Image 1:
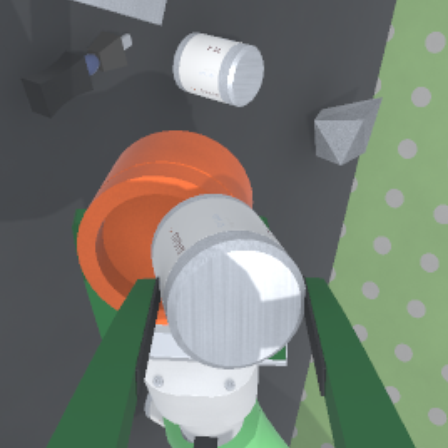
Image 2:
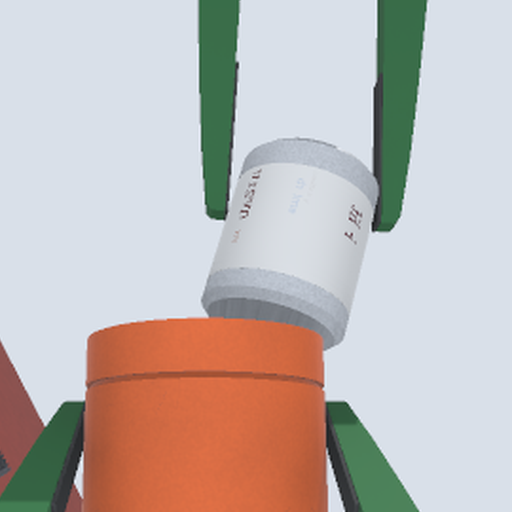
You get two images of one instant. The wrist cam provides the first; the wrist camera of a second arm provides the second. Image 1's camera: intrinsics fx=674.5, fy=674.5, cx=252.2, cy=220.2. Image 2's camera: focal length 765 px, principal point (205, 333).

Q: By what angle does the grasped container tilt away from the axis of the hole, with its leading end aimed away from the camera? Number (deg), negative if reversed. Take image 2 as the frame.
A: -9
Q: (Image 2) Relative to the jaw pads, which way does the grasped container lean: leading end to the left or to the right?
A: left
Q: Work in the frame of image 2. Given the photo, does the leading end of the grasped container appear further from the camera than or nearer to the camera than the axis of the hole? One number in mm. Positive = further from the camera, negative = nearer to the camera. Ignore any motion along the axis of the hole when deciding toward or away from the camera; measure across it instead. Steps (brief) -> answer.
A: Image 2: leading end at (269, 327), hole at (205, 342)
Image 1: leading end at (209, 247), hole at (161, 254)
Let g be the gap along the axis, d the offset away from image 2's camera, and s the offset to the right in image 2
s ≈ 15.0 mm
In image 2 it looks 3.7 mm out along the axis: 0.98 g - 0.18 d + 0.01 s = 3.7
In image 1 it looks -6.4 mm out along the axis: 0.52 g - 0.82 d - 0.23 s = -6.4
Solving: g = 4.8 mm, d = 6.7 mm
Answer: 6.7
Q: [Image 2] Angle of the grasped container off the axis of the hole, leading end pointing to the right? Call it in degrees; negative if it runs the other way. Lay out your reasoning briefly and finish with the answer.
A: Leading end at (269, 327)
30 mm back along its center line: (299, 218)
If it were straight, that would be at (267, 206)
The difference has a component of 32.8 px to the right
At about 4.07 px/mm, that's 32.8 / 4.07 = 8.1 mm
Its tail end leans asin(8.1 / 30) = 16° that way, so its leading end points to the left
Answer: -16
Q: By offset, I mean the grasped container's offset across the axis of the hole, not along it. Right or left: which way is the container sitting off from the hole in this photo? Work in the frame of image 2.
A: right
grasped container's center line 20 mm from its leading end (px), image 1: (221, 273)
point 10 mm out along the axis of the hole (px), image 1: (156, 271)
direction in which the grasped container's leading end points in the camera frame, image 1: [-0.23, -0.32, 0.92]
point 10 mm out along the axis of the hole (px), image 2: (205, 300)
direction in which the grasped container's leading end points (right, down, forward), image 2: [-0.27, 0.91, -0.32]
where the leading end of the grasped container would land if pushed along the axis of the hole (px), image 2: (270, 347)
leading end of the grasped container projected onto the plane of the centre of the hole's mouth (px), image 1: (210, 239)
